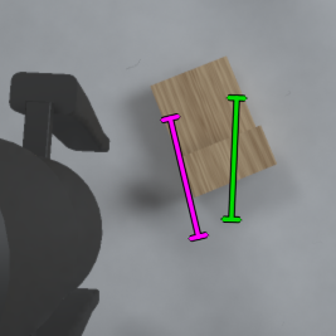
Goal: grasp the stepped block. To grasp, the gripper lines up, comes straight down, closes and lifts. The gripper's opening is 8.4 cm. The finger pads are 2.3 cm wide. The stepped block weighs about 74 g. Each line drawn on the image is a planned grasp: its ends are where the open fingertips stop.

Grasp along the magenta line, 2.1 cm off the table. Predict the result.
It's held firmly, and lifts cleanly.
